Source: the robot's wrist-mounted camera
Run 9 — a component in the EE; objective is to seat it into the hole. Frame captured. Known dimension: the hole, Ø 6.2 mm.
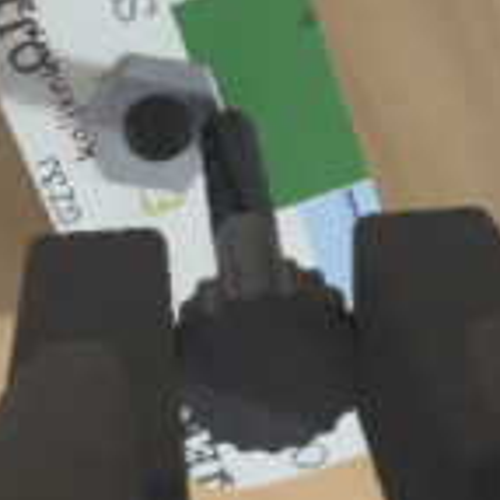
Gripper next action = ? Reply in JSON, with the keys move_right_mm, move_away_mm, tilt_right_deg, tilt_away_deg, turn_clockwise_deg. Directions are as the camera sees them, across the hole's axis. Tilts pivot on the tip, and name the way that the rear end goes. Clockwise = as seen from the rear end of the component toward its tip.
{"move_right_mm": -5.7, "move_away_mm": -0.8, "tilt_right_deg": 0, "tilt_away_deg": 0, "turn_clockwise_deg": 0}

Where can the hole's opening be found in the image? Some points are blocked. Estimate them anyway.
(157, 128)

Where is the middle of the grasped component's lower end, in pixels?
(227, 134)

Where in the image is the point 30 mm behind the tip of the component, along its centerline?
(257, 307)

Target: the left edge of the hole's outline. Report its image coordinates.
(121, 133)

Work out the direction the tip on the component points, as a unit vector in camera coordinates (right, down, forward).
[-0.01, -0.49, 0.87]

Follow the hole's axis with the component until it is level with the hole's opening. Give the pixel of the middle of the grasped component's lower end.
(226, 128)
